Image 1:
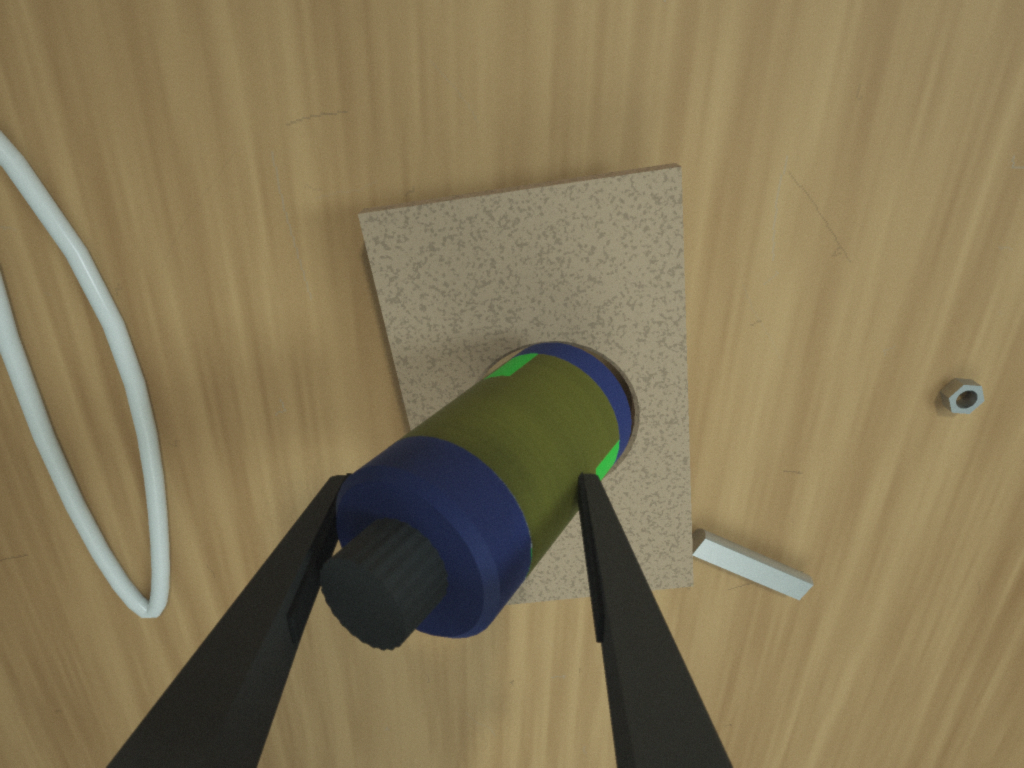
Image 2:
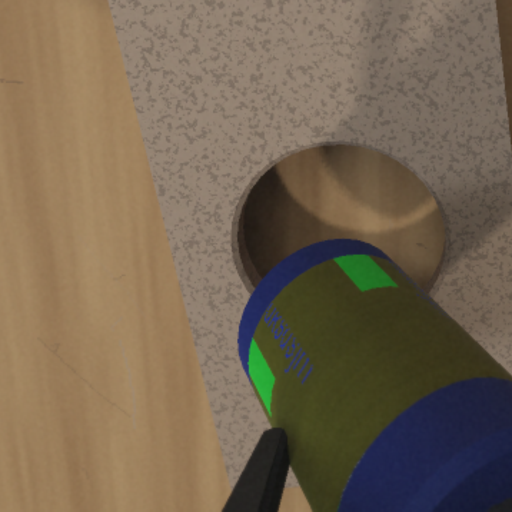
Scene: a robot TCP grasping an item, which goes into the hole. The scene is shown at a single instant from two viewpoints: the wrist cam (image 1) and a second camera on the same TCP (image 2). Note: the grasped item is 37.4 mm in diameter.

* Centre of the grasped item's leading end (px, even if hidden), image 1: (565, 407)
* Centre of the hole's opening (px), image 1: (552, 421)
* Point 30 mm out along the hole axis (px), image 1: (557, 482)
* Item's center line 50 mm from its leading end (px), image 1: (457, 511)
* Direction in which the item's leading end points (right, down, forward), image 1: [0.50, -0.39, 0.77]
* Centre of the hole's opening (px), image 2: (341, 245)
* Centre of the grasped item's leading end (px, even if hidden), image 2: (322, 316)
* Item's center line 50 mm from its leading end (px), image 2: (438, 474)
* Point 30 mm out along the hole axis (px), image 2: (321, 322)
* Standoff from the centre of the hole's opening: 11.5 mm
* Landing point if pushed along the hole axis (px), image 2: (329, 287)
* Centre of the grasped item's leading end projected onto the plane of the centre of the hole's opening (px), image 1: (563, 387)
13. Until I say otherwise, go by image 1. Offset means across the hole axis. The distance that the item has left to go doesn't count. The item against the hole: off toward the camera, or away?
toward the camera
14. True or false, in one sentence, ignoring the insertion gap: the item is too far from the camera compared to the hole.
False, it is not too far from the camera.
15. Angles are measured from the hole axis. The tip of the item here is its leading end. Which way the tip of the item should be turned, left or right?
It should be turned to the left.
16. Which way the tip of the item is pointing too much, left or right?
It points too much to the right.
